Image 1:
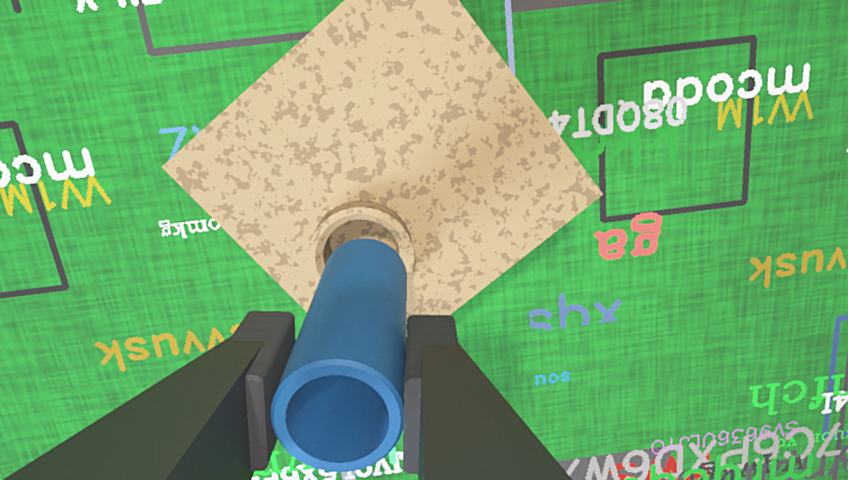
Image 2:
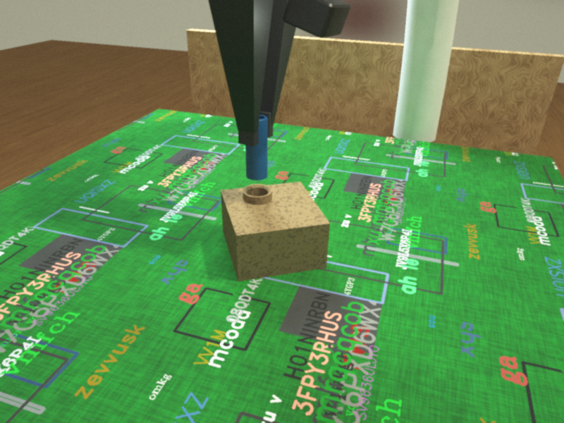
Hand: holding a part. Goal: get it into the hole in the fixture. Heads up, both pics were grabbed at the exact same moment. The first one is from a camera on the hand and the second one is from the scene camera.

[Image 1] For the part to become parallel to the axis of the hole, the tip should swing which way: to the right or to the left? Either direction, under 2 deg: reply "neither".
left
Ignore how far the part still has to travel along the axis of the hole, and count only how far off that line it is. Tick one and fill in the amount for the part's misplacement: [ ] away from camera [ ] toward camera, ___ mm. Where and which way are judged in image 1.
Toward camera, 1 mm
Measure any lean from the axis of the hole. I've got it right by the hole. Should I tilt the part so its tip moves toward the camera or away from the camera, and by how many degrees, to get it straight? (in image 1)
Tip away from the camera, 2.0°
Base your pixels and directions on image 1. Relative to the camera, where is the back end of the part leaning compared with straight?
Away from the camera
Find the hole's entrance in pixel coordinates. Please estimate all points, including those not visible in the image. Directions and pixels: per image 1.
[361, 258]
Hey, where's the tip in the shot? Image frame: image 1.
[365, 277]
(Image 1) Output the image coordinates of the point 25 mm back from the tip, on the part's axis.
[356, 324]
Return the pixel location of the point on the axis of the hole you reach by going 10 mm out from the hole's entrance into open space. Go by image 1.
[359, 271]
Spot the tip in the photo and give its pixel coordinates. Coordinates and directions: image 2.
[256, 176]
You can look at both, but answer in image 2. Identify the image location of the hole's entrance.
[257, 190]
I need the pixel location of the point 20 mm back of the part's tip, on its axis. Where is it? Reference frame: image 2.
[256, 156]
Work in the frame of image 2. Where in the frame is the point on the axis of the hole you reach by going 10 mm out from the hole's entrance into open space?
[257, 181]
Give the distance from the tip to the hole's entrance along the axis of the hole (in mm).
16
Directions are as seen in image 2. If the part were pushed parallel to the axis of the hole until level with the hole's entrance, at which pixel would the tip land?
[257, 191]
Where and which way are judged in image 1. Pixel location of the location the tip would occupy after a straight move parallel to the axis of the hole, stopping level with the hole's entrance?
[367, 256]
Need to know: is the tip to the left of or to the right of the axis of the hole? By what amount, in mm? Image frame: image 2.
0 mm
